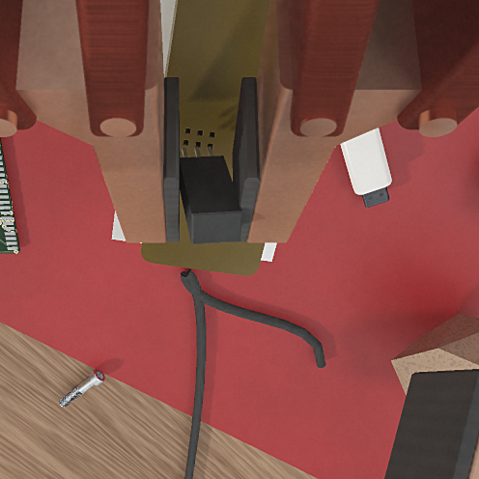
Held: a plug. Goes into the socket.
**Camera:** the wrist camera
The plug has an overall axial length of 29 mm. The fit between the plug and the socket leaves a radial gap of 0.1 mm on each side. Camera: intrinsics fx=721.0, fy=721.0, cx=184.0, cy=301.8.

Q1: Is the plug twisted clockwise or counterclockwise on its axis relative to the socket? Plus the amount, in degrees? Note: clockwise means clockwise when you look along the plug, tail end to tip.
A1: 9° counterclockwise
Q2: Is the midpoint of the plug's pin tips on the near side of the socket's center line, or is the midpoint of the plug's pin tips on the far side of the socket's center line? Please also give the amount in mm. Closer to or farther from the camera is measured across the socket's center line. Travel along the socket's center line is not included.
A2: 1.4 mm to the far side
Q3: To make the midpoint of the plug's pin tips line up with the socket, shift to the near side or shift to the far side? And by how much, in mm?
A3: 1.4 mm to the near side
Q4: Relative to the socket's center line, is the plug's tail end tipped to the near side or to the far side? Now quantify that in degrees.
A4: 1° to the far side
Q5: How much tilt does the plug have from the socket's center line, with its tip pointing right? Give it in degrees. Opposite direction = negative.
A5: -6
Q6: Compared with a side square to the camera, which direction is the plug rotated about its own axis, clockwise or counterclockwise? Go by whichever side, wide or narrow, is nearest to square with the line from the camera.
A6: clockwise
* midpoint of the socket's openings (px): (199, 138)
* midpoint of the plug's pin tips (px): (196, 154)
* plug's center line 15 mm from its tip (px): (206, 190)
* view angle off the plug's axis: 27°
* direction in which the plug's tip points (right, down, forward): [-0.11, -0.60, 0.79]
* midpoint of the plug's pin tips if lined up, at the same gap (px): (199, 147)
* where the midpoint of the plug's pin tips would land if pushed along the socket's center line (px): (196, 145)
